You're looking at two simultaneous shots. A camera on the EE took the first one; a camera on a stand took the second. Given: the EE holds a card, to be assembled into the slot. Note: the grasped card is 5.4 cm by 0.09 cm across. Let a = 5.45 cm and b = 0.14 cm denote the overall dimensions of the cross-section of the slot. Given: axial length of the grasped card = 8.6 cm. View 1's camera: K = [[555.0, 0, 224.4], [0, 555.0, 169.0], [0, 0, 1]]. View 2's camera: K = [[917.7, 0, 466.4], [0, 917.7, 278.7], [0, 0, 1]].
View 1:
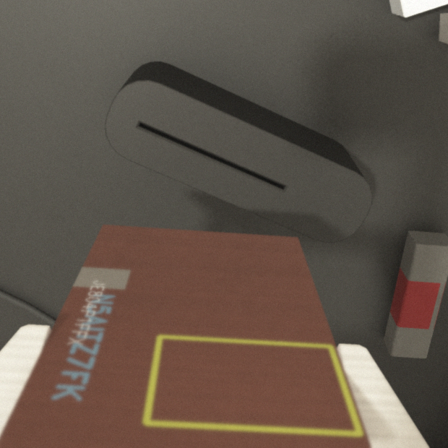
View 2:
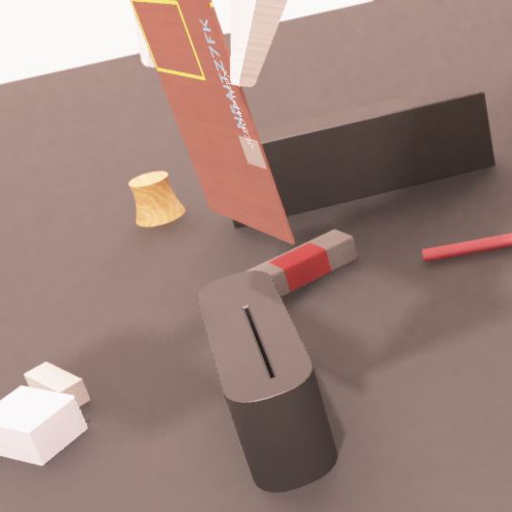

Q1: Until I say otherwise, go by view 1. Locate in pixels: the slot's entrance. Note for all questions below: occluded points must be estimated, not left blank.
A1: [213, 157]
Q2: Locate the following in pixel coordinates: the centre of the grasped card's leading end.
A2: [201, 232]
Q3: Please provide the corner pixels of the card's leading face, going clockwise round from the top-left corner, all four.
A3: [108, 224], [292, 236], [292, 239], [108, 227]
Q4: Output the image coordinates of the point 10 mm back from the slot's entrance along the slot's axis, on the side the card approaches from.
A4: [213, 168]
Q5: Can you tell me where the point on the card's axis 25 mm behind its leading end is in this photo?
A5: [198, 275]
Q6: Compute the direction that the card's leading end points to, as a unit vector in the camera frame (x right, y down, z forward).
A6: [-0.02, -0.30, 0.96]
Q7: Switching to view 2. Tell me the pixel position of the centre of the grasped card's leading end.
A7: [250, 226]
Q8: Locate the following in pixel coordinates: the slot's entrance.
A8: [258, 339]
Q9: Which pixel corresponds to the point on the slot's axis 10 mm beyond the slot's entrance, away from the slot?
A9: [250, 314]
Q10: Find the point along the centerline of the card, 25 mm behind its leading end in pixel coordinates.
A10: [224, 155]
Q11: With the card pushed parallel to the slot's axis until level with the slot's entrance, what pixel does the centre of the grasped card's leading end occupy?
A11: [281, 330]
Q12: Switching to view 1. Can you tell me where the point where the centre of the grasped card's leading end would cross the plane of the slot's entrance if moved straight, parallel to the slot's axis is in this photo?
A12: [205, 178]
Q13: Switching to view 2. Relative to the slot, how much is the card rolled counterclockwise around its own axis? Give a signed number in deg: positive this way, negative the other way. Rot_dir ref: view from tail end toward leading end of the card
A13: 21
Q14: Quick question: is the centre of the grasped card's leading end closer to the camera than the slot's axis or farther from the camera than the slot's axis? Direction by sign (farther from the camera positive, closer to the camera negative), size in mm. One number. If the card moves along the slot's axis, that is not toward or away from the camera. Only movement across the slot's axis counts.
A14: 1.0
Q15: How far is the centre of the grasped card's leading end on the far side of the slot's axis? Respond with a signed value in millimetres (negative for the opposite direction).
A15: 1.0
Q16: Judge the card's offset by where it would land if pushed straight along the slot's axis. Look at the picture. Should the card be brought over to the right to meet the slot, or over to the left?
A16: left
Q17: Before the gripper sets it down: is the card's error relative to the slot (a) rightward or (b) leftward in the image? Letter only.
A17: a
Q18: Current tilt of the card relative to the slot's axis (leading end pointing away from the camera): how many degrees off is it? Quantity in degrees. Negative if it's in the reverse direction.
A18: 1
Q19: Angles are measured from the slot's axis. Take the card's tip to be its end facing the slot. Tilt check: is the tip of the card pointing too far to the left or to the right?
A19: right
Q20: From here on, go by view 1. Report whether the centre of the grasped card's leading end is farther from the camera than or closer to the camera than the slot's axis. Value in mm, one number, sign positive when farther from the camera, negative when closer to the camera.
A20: 7.9
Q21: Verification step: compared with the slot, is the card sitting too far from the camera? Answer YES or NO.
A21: YES
